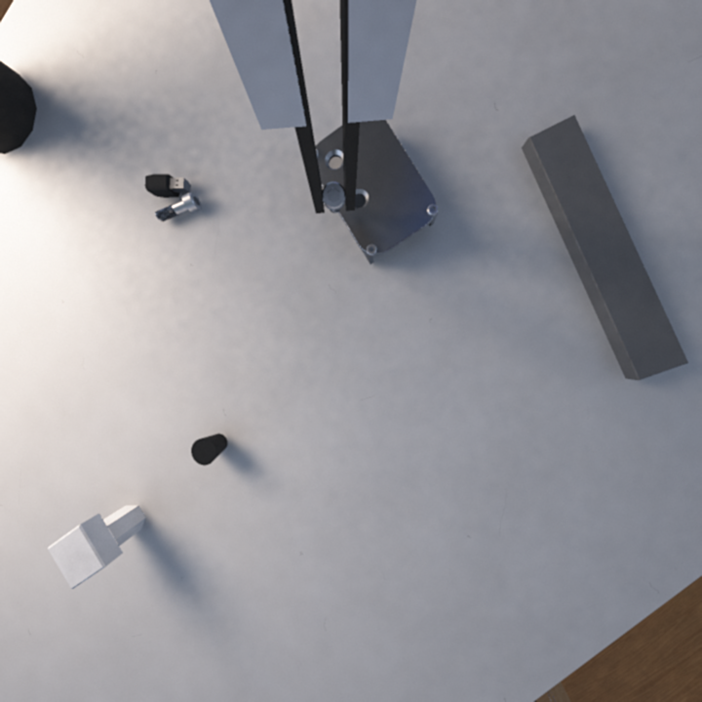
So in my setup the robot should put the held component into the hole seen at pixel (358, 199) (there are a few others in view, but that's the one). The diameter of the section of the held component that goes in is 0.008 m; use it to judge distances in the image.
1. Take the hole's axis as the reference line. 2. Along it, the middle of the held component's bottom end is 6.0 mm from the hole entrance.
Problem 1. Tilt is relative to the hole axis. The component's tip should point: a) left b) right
b
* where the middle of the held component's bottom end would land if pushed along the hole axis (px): [336, 211]
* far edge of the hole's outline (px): [356, 192]
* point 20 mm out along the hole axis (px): [355, 179]
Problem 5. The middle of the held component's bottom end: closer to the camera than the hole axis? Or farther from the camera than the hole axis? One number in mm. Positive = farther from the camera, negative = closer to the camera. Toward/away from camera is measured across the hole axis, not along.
-2.7
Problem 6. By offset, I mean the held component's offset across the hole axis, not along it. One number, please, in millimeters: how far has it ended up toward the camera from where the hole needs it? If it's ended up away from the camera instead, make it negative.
+2.7 mm
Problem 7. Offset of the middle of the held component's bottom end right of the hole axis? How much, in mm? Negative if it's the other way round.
-16.2
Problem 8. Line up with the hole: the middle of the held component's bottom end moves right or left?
right
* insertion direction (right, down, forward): [0.13, -0.03, 0.99]
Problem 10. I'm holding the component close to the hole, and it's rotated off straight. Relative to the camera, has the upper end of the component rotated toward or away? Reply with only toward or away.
toward
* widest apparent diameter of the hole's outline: 15 px
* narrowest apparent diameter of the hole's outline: 14 px
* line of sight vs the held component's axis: 9 degrees
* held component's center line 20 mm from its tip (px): [334, 200]
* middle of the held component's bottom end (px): [334, 206]
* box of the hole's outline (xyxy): [351, 191, 365, 206]
